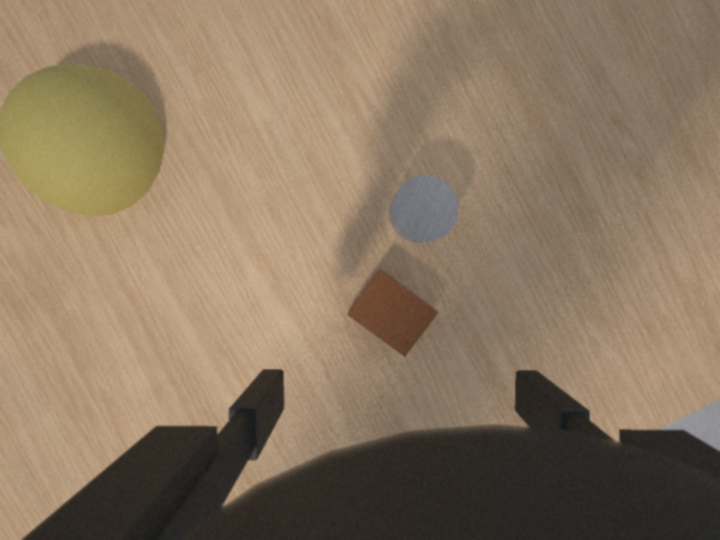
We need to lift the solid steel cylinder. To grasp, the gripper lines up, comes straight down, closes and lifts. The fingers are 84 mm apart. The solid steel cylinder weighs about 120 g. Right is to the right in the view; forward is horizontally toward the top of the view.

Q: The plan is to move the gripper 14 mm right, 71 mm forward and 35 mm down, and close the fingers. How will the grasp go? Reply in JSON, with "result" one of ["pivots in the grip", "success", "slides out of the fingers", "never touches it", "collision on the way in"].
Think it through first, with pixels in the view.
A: Open fingertips: (331, 205) and (523, 204)
Their height above the table: 20 mm
Way in: clear.
The fingers overlap it by 5 mm from their tips.
Width at the pads: 28 mm
Once gripped, the pads press on it head-on.
Weight: about 120 g
Center of mass: (421, 211), 2 mm horizontally from the middle of where it's gripped
The pads can hold that.
Answer: {"result": "success"}

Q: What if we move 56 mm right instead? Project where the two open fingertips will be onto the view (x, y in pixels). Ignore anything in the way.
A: (438, 391) and (672, 392)

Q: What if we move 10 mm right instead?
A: (311, 390) and (542, 391)

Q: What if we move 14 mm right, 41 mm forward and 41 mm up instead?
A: (302, 291) and (625, 291)

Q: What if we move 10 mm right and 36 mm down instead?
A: (321, 362) and (509, 363)
